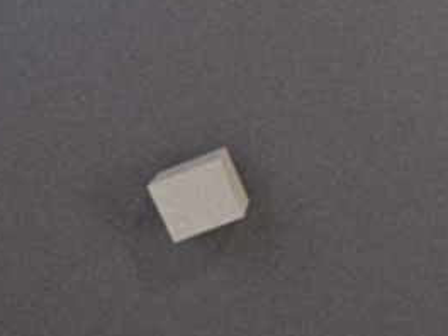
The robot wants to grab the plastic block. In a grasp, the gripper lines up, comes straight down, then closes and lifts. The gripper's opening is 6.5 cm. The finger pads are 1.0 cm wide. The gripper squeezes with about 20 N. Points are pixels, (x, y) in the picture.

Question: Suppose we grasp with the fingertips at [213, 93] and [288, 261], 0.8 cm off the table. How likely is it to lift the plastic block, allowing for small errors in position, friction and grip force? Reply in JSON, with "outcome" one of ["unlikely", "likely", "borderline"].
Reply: {"outcome": "borderline"}
